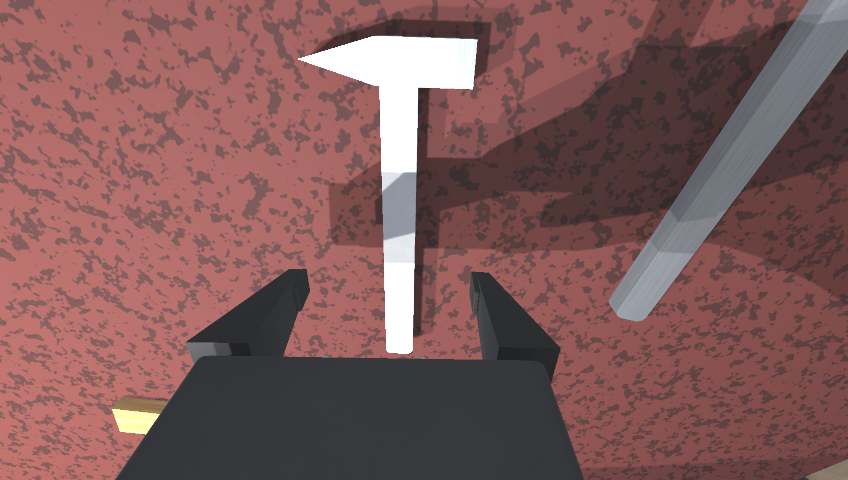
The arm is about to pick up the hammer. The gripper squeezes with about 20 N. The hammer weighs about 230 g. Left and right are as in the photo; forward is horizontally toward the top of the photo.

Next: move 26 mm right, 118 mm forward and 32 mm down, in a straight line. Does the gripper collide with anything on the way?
Yes

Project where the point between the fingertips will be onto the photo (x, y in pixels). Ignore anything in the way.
[441, 26]

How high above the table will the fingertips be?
11 mm
